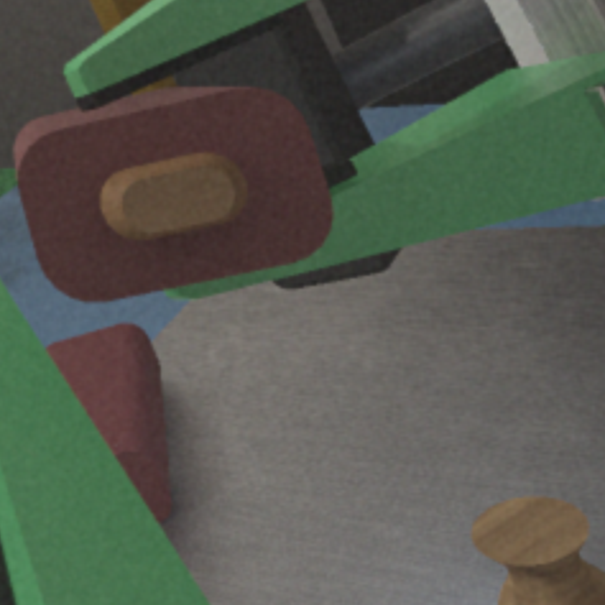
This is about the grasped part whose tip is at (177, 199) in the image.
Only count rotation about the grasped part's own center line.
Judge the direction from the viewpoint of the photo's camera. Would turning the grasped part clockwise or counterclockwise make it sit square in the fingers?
Counterclockwise
